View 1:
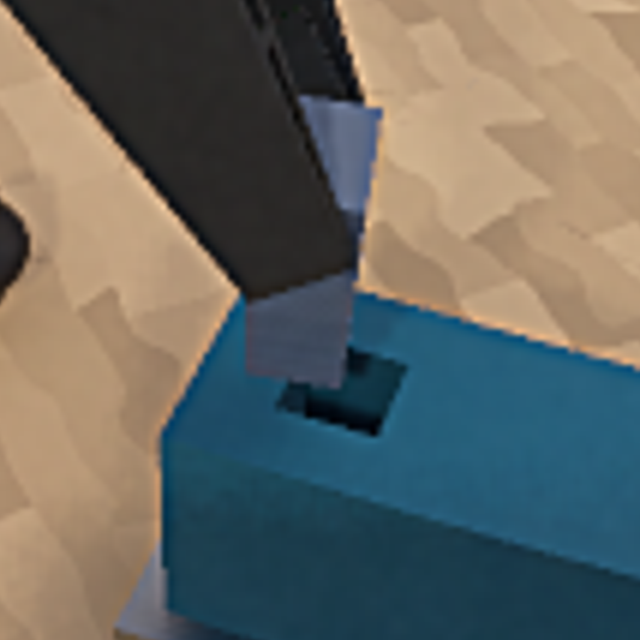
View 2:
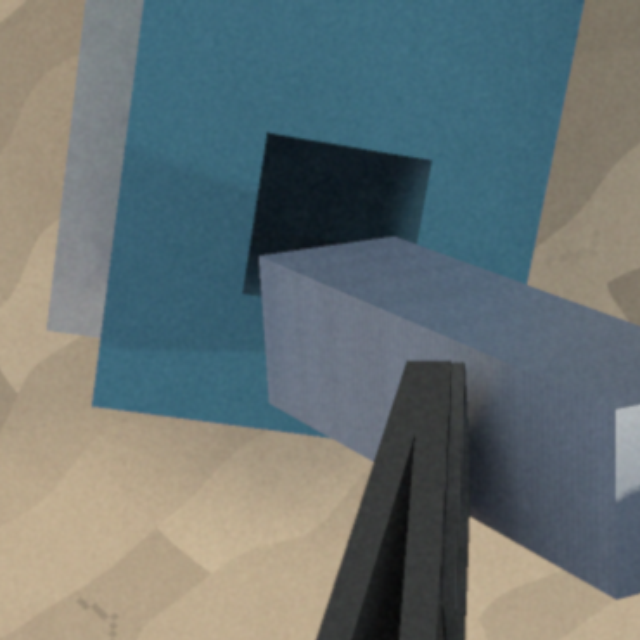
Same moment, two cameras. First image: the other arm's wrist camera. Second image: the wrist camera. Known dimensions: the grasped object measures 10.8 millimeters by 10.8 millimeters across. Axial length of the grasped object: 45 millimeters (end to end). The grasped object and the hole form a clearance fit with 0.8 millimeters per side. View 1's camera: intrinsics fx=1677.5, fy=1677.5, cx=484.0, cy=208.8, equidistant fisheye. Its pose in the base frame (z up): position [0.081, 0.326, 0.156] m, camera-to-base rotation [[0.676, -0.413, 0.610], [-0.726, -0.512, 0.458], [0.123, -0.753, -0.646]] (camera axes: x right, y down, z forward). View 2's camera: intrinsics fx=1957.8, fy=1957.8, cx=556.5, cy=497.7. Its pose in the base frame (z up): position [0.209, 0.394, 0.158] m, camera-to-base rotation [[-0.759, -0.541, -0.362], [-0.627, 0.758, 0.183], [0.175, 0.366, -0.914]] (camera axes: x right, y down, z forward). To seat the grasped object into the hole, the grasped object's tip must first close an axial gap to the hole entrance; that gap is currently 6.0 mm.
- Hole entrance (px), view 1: (342, 385)
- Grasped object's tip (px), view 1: (300, 337)
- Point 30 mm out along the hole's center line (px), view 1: (362, 187)
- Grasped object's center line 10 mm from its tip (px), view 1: (303, 302)
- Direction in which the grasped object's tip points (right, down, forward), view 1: [-0.13, 0.44, 0.89]
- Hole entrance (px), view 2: (336, 227)
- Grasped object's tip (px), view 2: (332, 319)
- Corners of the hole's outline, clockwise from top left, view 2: (266, 132), (432, 160), (403, 318), (242, 294)
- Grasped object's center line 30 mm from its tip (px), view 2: (554, 421)
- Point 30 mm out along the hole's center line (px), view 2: (372, 345)
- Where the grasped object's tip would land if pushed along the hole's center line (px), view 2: (326, 297)
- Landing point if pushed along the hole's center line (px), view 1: (298, 373)

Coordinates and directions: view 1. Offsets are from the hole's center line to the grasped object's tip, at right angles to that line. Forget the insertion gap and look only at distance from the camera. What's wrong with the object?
Too far from the camera.

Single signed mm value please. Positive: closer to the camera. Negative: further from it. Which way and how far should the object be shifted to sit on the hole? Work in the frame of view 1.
1.3

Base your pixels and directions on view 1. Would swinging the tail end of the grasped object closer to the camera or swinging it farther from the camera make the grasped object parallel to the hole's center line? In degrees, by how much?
Farther, 23 degrees

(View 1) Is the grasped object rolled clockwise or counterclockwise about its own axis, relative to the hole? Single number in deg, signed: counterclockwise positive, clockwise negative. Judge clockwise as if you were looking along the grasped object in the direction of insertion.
+12

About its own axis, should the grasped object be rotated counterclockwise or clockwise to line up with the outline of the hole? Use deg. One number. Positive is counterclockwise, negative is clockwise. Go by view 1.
-12

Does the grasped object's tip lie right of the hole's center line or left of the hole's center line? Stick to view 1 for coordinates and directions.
Left

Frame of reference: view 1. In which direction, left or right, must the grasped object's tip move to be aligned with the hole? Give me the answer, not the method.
Right

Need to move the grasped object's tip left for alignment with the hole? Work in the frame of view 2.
No

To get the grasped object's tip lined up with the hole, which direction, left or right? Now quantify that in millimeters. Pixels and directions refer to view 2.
Right, 2.1 mm
